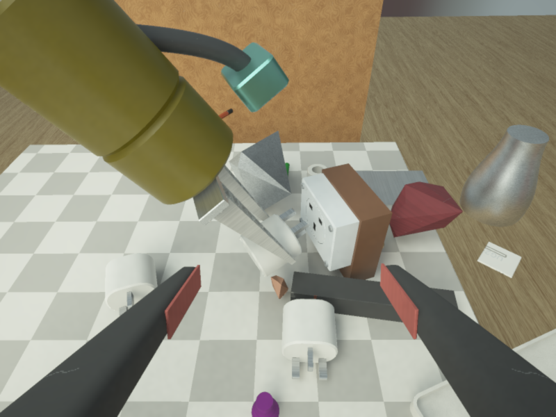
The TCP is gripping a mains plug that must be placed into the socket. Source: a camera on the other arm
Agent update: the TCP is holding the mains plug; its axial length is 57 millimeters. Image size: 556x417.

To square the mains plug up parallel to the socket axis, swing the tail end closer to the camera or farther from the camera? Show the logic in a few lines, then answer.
If it were straight, the mains plug would be seen about 73° from end-on
It's seen about 77° from end-on
Its tail end leans 77 - 73 = 4° farther from the camera, so its tip points closer to the camera
Answer: Closer
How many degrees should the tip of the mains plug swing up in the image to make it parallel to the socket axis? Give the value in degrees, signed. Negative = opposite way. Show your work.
Tip at [302, 223]
50 mm back along its center line: [258, 252]
If it were straight, that would be at [251, 236]
The difference has a component of 16.9 px down in the image
At about 1.1 px/mm, that's 16.9 / 1.1 = 15.4 mm
Its tail end leans asin(15.4 / 50) = 18° that way, so its tip points up in the image
Answer: -18
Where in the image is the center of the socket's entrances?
[314, 221]
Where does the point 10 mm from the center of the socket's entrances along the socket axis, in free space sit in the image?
[305, 223]
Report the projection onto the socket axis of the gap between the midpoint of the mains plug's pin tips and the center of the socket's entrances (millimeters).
14.1 mm
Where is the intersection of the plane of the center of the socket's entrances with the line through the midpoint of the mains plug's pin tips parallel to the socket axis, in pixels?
[316, 219]
